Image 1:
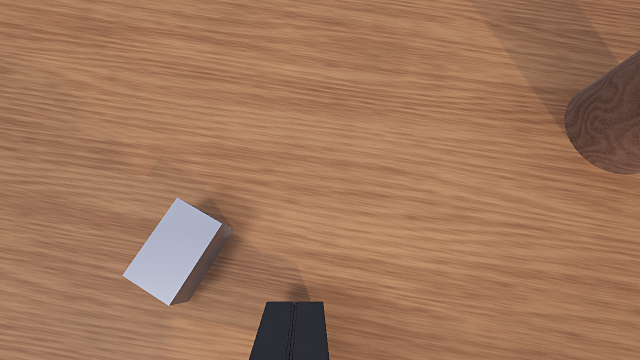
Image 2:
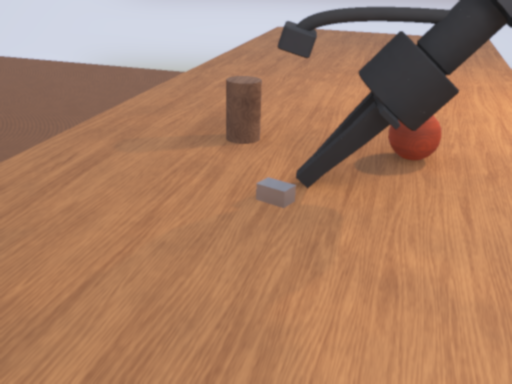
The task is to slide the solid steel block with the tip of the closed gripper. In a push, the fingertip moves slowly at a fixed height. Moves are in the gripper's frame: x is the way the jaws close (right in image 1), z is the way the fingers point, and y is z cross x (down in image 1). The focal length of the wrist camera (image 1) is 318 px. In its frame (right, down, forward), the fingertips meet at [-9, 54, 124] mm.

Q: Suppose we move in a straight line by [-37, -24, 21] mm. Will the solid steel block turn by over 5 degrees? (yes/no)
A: yes

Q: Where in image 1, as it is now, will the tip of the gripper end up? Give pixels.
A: [207, 236]

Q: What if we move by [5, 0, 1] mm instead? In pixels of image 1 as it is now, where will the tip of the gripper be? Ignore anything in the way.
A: [309, 316]

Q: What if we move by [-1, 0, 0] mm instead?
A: [292, 318]

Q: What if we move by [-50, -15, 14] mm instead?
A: [175, 264]

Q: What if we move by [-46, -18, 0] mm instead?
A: [168, 281]
